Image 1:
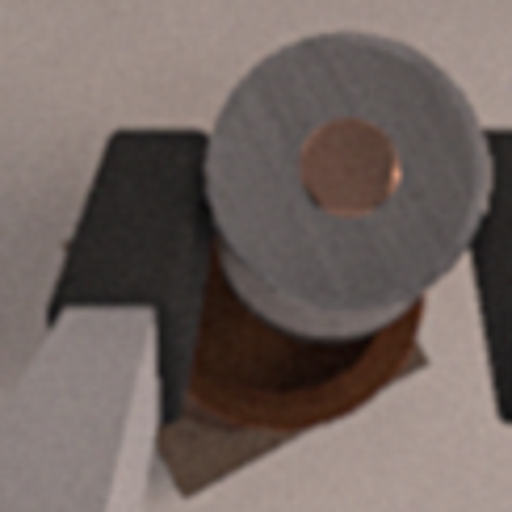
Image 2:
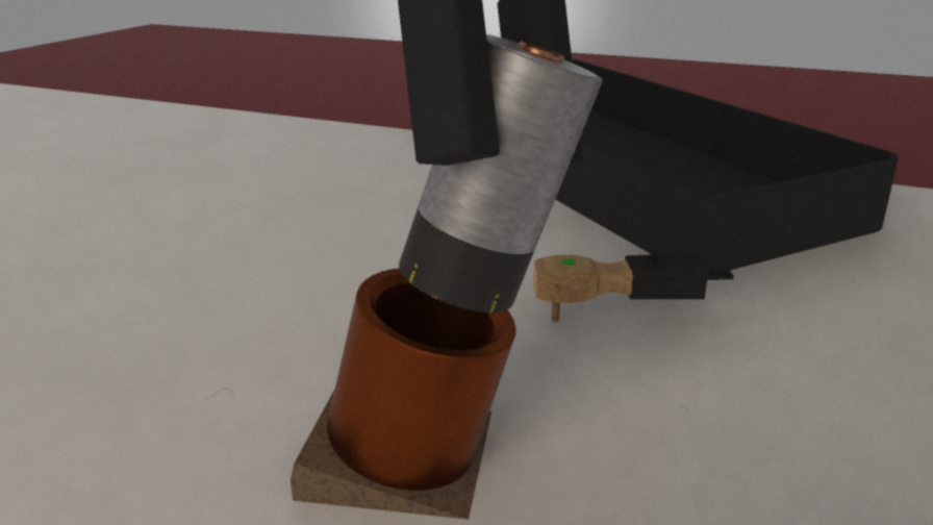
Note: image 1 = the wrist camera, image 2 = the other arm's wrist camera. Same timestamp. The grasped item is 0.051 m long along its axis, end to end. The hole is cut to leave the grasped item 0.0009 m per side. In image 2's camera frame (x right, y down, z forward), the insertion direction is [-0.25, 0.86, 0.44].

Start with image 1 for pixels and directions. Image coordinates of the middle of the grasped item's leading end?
x=325, y=234
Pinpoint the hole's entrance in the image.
x=285, y=280
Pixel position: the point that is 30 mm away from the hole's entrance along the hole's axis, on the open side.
x=326, y=255
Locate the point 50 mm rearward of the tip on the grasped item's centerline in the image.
x=348, y=168
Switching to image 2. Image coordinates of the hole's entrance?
x=437, y=308
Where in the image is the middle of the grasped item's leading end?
x=456, y=282
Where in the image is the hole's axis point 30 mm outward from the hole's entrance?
x=471, y=188
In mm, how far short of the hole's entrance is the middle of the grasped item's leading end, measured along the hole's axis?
10.5 mm
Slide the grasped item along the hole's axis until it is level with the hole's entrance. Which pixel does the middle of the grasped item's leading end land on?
x=444, y=323
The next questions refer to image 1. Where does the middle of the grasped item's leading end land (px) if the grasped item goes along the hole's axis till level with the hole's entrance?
x=311, y=244
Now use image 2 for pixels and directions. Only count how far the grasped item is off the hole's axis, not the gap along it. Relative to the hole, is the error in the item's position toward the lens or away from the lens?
Toward the lens
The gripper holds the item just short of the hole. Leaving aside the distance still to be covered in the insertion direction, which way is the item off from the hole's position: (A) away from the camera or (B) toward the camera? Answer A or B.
B
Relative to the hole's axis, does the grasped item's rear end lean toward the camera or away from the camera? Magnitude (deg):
away, 7°
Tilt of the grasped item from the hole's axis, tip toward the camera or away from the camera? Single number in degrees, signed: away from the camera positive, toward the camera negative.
-7
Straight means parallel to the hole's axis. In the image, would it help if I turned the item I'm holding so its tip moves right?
Yes
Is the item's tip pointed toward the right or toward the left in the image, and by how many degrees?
Toward the left, 4°
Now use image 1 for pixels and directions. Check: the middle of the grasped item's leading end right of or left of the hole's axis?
right
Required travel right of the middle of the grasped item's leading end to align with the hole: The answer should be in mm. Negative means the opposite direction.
-3.3
